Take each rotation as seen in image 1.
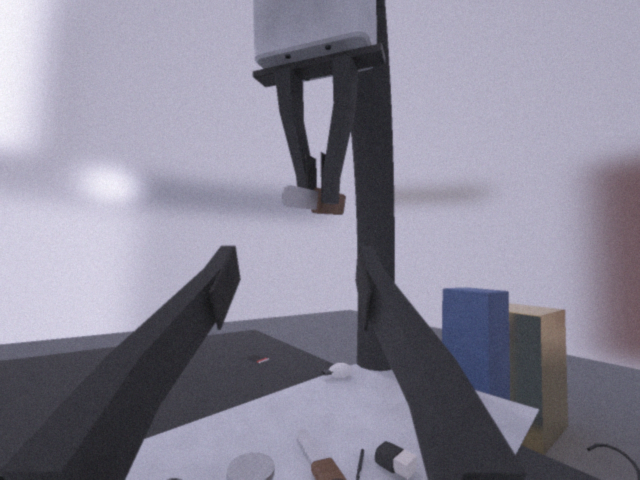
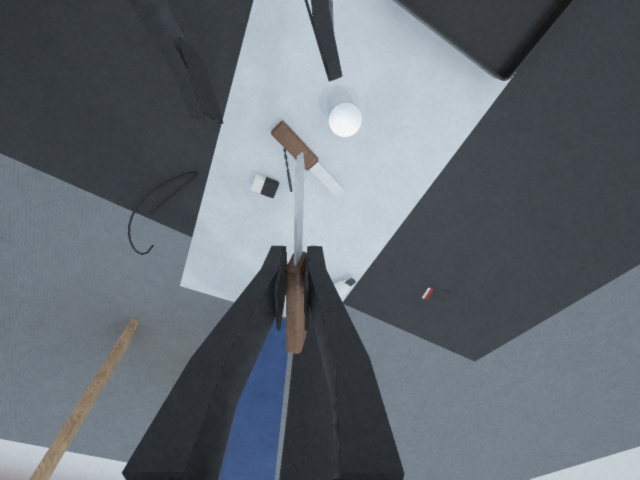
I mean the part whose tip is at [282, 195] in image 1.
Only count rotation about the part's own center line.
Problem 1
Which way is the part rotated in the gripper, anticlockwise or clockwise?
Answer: Clockwise
